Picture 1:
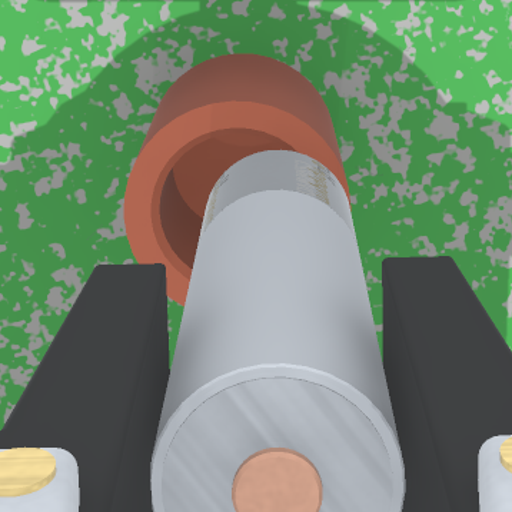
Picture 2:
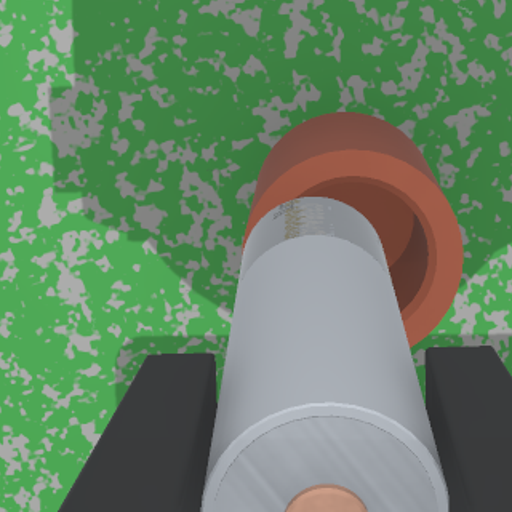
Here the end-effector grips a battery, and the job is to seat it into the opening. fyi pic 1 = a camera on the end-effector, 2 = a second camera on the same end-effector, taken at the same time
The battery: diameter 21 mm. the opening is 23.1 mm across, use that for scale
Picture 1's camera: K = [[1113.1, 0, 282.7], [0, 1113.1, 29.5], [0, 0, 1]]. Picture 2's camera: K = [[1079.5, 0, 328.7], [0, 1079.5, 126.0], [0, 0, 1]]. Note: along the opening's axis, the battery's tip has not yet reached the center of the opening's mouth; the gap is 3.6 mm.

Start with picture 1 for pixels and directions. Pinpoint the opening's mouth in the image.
(237, 211)
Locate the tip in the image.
(278, 220)
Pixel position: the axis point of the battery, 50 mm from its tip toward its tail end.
(277, 376)
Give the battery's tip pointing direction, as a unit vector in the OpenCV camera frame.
[0.00, -0.14, 0.99]
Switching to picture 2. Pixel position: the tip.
(313, 265)
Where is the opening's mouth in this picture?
(352, 258)
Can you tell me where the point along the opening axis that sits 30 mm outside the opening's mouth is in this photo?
(362, 327)
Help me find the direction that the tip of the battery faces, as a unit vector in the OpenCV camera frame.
[-0.03, -0.18, 0.98]
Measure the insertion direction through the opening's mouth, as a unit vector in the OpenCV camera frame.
[-0.02, -0.16, 0.99]
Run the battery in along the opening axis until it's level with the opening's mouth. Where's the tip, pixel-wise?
(313, 258)
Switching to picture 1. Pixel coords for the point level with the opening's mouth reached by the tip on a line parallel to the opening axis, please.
(277, 212)
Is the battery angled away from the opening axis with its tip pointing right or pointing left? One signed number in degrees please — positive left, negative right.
-0.8
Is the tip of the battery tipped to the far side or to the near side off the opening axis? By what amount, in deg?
far side, 1.1°
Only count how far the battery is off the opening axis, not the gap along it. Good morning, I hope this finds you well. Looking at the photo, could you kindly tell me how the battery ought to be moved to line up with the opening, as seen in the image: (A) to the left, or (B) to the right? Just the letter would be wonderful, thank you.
A
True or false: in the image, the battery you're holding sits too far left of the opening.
False
